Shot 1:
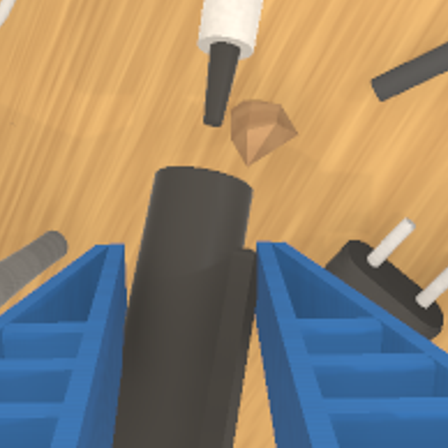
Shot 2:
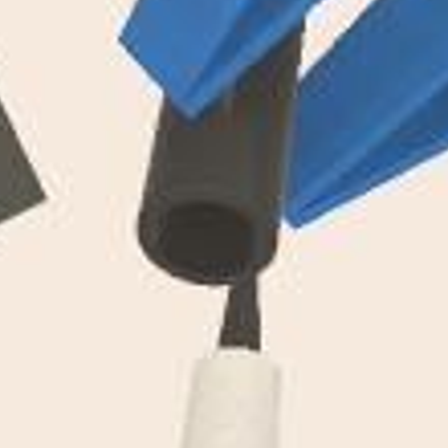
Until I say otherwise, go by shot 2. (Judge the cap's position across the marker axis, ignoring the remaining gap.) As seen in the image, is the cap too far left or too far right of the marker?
Too far left
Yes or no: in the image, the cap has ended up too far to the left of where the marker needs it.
Yes
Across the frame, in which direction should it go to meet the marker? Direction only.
right
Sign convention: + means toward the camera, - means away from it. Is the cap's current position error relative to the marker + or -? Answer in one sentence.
The error is -.
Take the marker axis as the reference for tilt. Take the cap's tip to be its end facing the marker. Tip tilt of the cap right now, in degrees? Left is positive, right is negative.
+2.1°
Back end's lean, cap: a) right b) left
a
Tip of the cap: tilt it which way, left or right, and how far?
2.1° to the right
